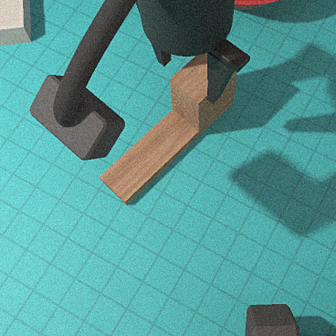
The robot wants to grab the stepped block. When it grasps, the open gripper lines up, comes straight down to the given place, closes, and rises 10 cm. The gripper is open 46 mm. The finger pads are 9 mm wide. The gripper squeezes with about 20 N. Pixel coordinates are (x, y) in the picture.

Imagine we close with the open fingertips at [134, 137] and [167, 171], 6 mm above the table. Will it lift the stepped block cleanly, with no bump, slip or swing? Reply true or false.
true
